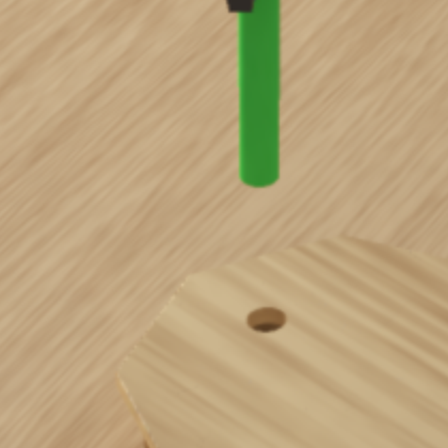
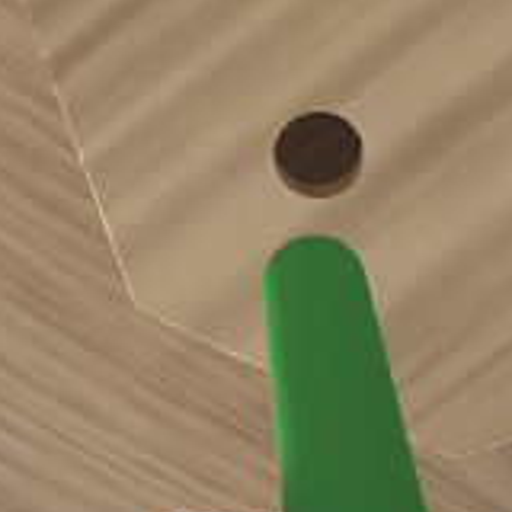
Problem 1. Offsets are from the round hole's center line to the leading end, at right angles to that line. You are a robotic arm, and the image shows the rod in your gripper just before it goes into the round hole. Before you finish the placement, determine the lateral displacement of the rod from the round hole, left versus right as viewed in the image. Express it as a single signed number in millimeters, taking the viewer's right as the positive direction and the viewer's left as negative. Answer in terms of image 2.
-1 mm
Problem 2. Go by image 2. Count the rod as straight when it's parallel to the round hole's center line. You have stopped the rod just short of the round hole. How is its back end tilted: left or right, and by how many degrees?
Right, 2°
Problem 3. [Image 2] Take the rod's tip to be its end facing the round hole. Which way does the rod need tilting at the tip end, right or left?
Right
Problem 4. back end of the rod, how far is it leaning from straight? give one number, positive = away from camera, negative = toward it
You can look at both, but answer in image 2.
-2°
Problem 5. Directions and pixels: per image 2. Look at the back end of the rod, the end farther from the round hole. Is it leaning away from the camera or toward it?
Toward it
